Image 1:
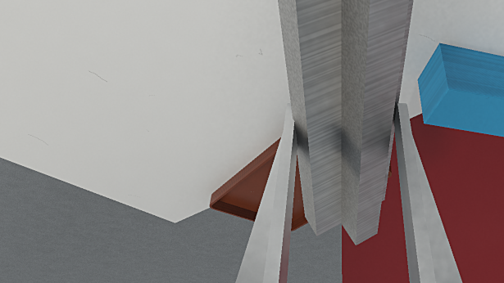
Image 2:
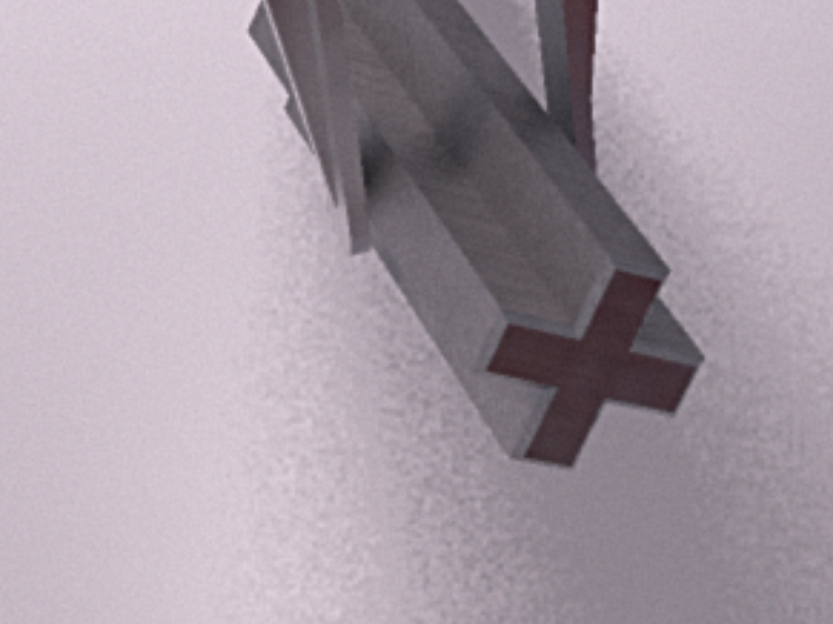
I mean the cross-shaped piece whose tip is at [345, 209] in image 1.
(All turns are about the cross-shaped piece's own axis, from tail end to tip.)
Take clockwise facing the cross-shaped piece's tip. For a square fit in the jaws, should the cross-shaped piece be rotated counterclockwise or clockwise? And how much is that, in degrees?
31° counterclockwise
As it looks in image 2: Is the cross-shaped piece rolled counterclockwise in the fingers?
No
